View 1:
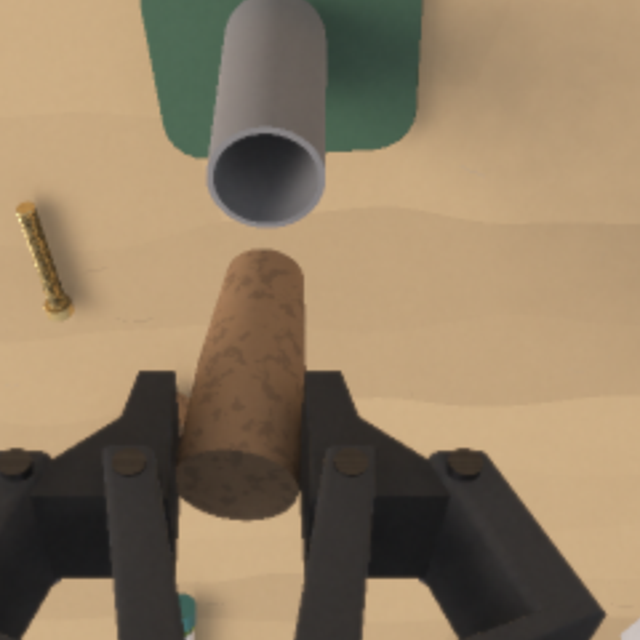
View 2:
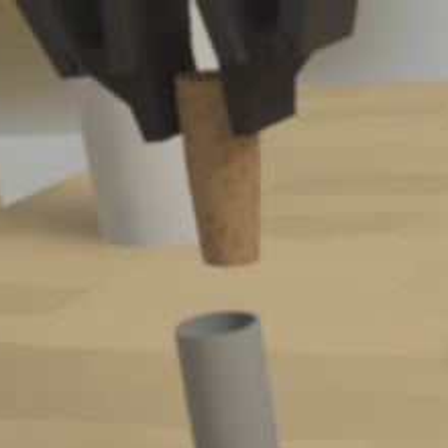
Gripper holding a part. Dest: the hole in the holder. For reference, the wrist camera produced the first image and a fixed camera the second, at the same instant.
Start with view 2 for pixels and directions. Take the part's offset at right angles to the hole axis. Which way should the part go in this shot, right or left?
It should go left.
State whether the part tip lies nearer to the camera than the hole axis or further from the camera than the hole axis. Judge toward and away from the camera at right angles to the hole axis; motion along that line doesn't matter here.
Further
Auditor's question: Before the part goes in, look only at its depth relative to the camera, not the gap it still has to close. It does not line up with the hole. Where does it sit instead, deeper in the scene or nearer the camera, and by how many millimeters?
Deeper in the scene, 9.8 mm
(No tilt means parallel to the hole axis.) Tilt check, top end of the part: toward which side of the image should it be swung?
Left
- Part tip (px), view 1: (265, 278)
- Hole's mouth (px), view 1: (265, 180)
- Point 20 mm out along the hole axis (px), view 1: (260, 255)
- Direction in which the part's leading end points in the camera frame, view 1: [0.12, -0.81, 0.58]
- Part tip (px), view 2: (231, 259)
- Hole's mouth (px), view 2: (217, 323)
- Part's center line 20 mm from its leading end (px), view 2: (224, 179)
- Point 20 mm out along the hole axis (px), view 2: (204, 243)
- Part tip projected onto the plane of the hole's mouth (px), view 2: (239, 309)
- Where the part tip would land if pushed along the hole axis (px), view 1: (268, 232)
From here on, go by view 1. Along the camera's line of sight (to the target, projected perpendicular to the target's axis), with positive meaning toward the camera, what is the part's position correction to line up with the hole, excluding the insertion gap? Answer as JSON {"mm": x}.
{"mm": 11.4}
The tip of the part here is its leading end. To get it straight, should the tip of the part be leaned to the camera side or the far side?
Lean it 2° to the far side.
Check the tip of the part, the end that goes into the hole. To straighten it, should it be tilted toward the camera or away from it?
Away from it
